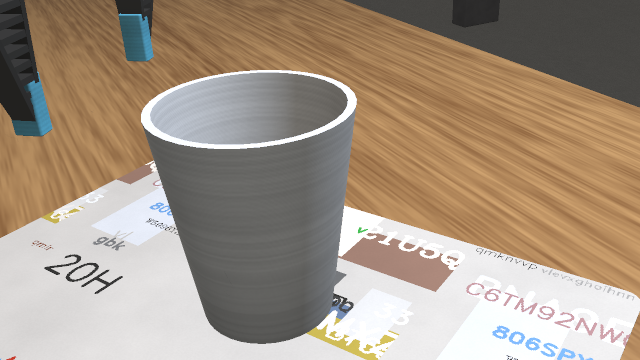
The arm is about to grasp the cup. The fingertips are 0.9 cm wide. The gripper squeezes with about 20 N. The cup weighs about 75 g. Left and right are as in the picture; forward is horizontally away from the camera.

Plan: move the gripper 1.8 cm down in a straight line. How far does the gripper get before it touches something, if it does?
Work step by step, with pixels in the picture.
Path of the gripper's tip: [94, 90] to [102, 125]
Height above the table: 8.7 cm to 7.0 cm
Nothing is in the way.
Answer: All the way
